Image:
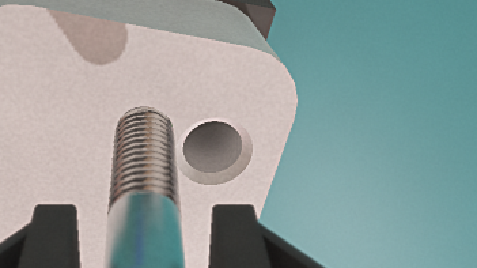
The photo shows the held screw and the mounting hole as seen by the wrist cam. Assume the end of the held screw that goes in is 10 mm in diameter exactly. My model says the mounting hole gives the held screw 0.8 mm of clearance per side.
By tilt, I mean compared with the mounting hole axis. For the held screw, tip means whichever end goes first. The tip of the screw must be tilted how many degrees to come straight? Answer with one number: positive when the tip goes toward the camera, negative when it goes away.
-1.5°
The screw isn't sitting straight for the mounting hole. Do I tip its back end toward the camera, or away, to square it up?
Toward
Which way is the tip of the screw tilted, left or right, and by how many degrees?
Right, 3.8 degrees
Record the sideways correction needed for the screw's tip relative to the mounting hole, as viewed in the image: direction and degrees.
Left, 3.8°
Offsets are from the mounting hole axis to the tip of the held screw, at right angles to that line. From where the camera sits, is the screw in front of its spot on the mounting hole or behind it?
in front
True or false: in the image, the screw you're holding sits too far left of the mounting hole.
True
